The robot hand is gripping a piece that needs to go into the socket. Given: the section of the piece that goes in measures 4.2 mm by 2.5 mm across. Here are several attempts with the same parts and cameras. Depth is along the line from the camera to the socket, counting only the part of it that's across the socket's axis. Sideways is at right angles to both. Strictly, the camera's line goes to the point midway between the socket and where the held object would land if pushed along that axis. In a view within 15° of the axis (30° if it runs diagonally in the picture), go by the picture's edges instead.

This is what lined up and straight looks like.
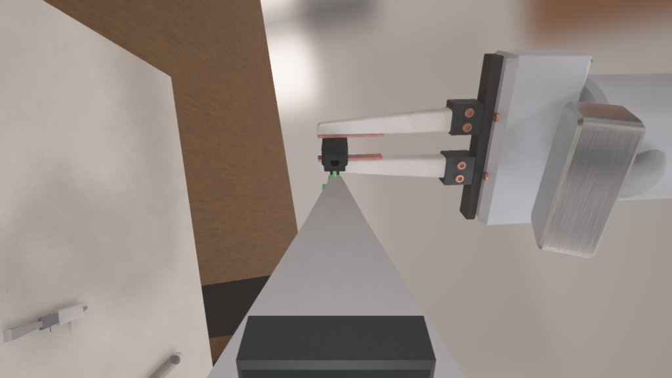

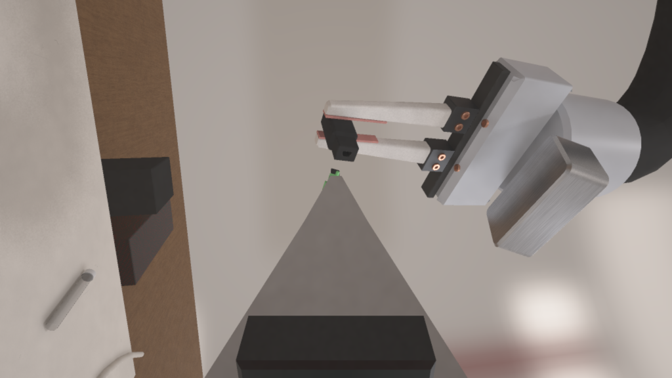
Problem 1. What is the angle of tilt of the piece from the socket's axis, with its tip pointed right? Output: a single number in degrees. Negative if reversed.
5
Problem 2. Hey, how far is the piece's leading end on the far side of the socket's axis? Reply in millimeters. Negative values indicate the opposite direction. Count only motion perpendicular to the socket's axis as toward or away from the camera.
-1.9
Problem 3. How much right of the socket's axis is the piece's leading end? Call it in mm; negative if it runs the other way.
-7.9
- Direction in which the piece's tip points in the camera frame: [0.00, -0.43, 0.90]

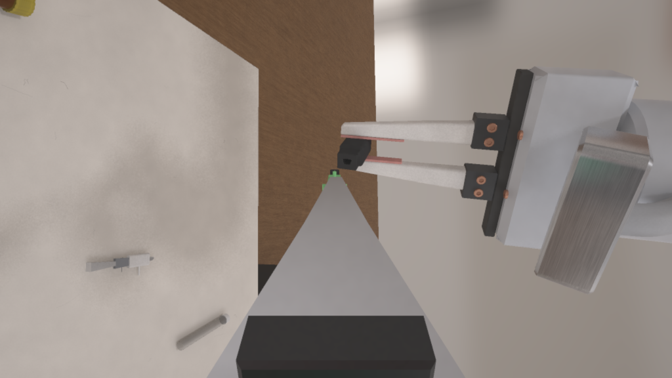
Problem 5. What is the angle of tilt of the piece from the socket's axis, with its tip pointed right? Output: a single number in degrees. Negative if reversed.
-15
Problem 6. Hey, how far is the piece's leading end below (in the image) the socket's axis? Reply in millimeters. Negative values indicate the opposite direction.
-4.6
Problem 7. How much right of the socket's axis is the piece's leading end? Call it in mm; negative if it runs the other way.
0.2
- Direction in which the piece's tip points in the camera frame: [0.00, -0.43, 0.90]

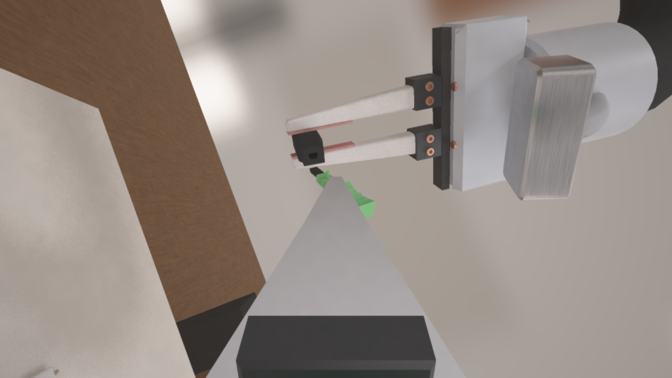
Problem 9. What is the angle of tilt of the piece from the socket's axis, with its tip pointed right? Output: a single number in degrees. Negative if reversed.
-17
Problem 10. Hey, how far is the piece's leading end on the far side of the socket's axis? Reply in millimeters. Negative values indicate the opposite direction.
1.2
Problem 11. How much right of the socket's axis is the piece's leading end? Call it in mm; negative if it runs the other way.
-2.9
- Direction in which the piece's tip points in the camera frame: [-0.55, -0.46, 0.70]

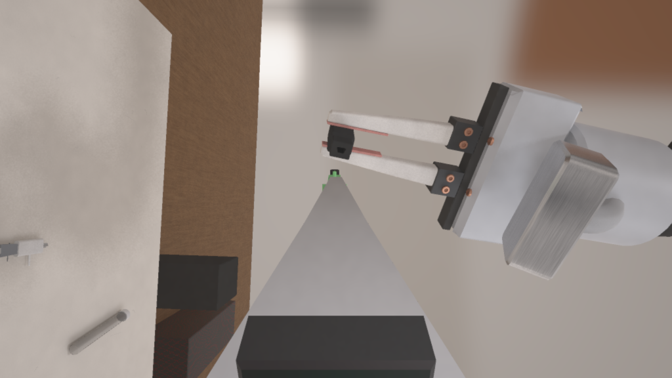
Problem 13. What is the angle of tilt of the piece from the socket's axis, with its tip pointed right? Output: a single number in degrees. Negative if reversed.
0
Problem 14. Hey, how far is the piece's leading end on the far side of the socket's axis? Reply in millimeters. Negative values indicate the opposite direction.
2.0
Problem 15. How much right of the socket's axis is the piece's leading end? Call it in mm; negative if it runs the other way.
-3.3
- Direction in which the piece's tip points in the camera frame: [0.00, -0.43, 0.90]

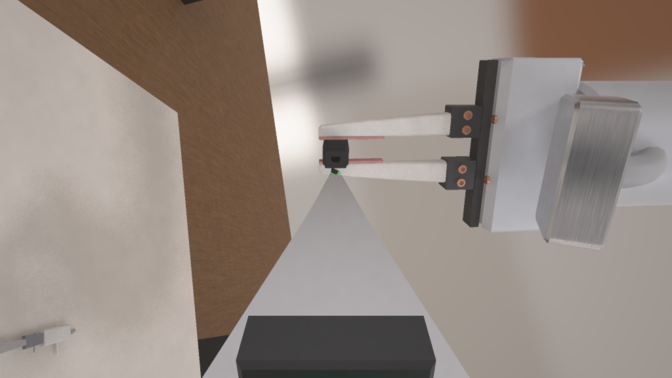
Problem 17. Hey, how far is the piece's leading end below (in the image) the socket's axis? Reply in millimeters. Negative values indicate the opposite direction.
2.8
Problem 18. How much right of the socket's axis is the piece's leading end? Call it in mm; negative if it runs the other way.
-0.4
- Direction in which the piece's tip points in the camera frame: [0.00, -0.43, 0.90]

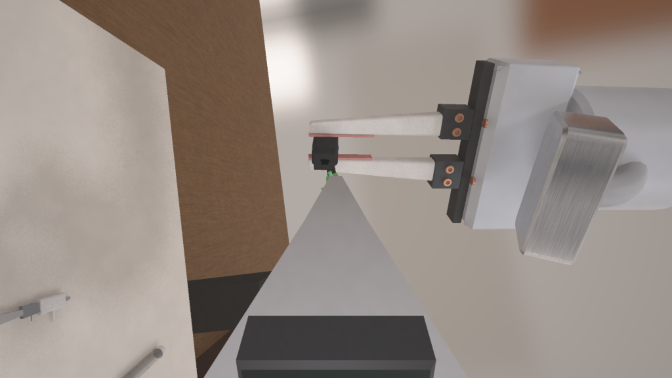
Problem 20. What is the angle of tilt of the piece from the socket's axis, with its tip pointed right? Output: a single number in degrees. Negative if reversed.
-4
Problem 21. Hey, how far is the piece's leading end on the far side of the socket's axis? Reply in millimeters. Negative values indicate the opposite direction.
-0.6
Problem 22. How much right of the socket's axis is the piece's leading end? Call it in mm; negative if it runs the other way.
3.6
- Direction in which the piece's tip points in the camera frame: [-0.08, -0.44, 0.89]

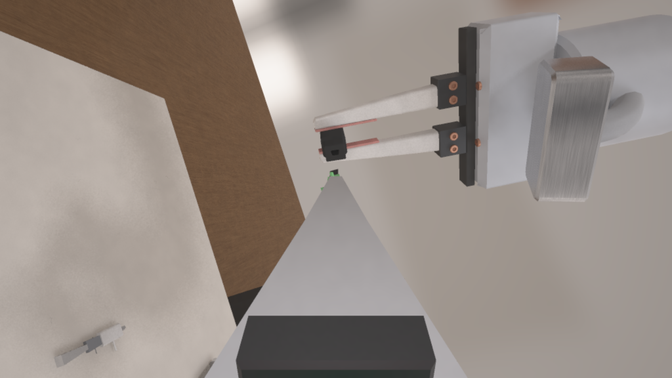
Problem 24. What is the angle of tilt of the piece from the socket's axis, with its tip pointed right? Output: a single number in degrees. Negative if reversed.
3
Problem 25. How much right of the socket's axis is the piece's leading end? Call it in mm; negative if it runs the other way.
-1.6
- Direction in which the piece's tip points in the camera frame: [0.00, -0.43, 0.90]
